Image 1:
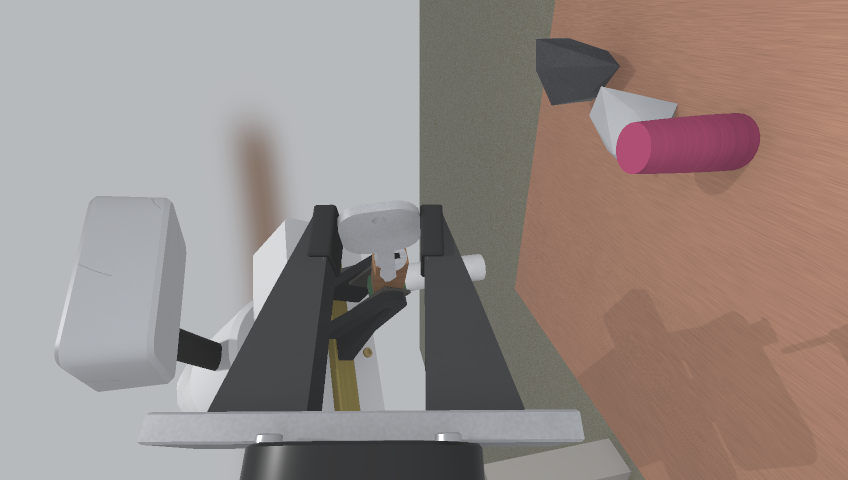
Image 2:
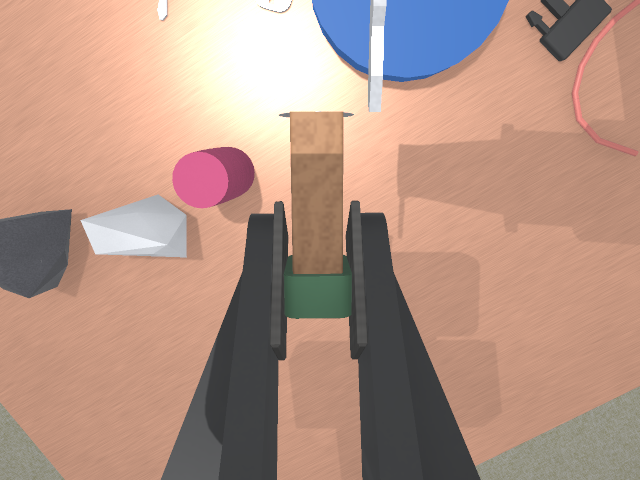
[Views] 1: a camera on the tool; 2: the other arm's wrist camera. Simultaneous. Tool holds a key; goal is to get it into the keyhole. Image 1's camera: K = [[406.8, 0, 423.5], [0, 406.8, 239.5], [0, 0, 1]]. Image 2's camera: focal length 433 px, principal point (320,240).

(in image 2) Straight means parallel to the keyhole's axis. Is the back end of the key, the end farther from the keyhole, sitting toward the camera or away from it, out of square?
Toward the camera

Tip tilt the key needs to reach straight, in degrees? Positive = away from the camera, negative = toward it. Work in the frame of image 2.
-6.6°

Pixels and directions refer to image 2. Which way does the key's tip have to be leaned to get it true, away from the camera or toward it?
Toward

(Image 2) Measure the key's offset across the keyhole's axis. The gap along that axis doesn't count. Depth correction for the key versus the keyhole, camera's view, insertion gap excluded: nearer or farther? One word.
farther

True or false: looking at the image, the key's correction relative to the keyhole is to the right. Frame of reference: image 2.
False

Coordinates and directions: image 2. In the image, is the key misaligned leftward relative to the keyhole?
No
